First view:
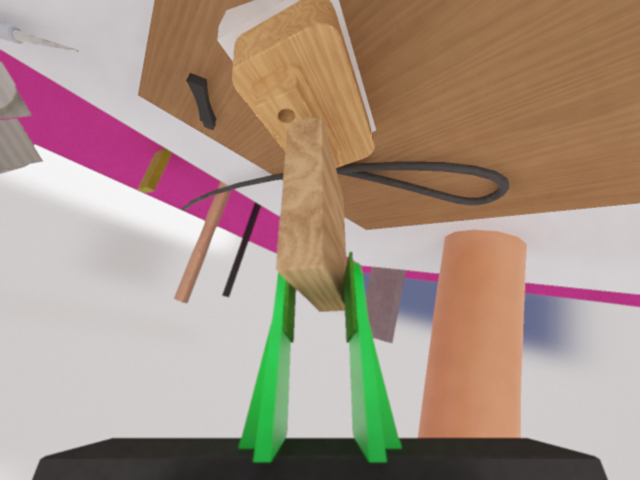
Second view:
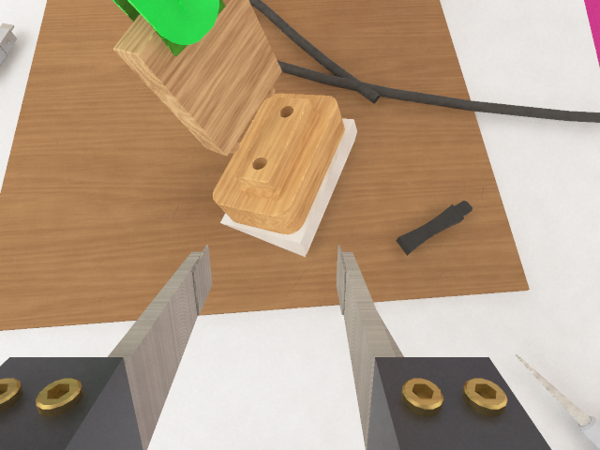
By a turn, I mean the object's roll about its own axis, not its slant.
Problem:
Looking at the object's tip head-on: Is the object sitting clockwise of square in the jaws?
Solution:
yes
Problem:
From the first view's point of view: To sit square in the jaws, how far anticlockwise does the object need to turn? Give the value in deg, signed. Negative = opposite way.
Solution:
-13.4
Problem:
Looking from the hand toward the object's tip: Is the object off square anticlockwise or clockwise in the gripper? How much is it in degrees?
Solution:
anticlockwise, 13.4°
